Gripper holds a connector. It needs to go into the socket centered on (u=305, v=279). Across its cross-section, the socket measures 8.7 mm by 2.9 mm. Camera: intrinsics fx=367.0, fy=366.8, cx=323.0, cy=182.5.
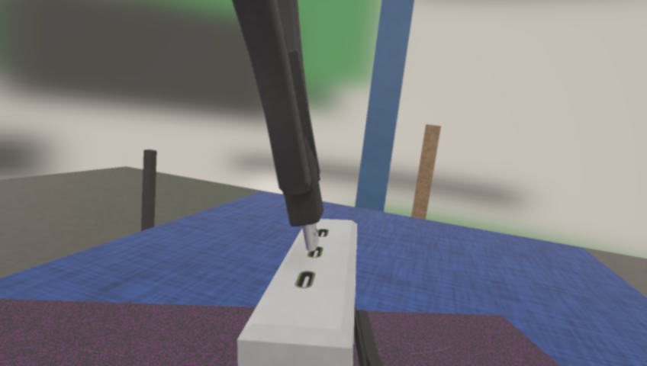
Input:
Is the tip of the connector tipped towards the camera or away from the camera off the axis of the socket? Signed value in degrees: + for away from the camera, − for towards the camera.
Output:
-2
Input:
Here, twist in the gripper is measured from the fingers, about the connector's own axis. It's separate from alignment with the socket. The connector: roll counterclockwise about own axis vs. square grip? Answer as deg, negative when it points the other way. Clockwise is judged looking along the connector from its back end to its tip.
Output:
0
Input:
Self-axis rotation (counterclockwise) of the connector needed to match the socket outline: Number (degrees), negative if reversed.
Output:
0
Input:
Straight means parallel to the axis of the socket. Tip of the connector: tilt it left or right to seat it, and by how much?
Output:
Left by 11°
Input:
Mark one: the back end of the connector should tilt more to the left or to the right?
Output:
right
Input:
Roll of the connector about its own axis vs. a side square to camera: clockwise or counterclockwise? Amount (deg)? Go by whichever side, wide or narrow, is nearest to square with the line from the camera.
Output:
Clockwise, 11°
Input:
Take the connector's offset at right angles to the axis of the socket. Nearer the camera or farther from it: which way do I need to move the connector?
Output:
Nearer the camera.
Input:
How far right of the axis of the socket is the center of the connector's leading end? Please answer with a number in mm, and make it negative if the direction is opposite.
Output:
1.7
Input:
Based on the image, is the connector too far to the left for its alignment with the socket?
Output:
No
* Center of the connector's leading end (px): (313, 245)
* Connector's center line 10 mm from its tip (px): (305, 207)
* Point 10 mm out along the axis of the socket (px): (305, 236)
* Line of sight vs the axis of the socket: 67°
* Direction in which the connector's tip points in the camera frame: [0.17, 0.98, 0.13]
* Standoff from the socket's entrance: 5.1 mm
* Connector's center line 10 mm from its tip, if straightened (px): (313, 206)
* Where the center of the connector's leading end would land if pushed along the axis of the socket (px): (312, 265)
